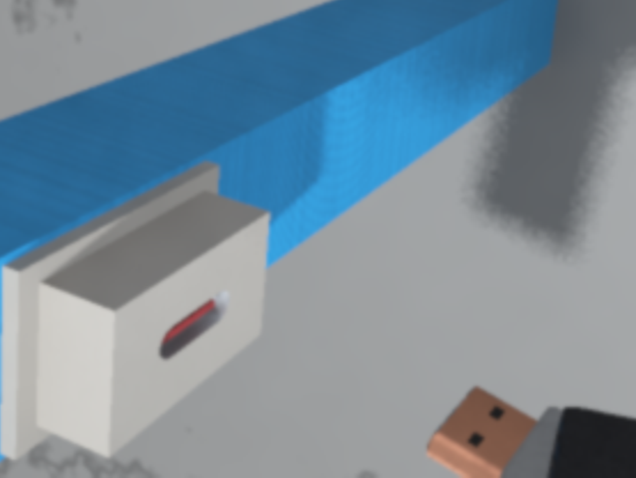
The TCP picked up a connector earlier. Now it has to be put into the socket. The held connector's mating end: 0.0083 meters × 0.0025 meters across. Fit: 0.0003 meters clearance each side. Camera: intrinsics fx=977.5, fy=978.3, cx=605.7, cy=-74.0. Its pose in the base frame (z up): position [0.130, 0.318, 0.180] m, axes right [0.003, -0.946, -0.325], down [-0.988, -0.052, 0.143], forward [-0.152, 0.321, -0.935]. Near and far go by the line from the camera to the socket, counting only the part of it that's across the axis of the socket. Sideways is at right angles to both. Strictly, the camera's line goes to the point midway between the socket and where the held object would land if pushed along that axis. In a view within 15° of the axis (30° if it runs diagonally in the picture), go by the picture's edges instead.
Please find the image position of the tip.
(451, 418)

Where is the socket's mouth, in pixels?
(196, 324)

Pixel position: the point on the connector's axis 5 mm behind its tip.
(499, 447)

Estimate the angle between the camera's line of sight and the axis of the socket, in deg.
58.1°

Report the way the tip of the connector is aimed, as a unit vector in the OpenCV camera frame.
[-0.89, -0.34, 0.32]

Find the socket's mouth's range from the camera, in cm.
10.4 cm

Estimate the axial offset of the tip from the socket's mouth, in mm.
25.2 mm

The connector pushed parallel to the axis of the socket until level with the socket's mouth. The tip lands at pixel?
(217, 329)

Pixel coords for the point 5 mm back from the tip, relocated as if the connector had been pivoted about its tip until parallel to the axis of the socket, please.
(502, 438)

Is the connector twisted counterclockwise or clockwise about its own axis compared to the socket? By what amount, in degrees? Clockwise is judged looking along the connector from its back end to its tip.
Counterclockwise, 2.5°

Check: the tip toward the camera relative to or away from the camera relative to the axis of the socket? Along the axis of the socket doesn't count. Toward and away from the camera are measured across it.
Away

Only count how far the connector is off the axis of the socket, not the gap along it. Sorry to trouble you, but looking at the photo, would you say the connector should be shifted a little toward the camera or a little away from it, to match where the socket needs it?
toward

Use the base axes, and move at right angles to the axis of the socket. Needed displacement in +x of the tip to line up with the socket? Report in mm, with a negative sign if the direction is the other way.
2.3

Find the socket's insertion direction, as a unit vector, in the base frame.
[0.14, 0.99, 0.00]

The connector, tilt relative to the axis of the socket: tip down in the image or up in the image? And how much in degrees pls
Up, 8.3°

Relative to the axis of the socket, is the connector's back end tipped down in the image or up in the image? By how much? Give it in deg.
Down, 8.3°

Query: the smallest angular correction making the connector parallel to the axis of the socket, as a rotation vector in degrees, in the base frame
[3, 0, 8]

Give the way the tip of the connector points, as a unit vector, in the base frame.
[0.28, 0.96, -0.06]

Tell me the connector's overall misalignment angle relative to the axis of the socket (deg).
8.9°
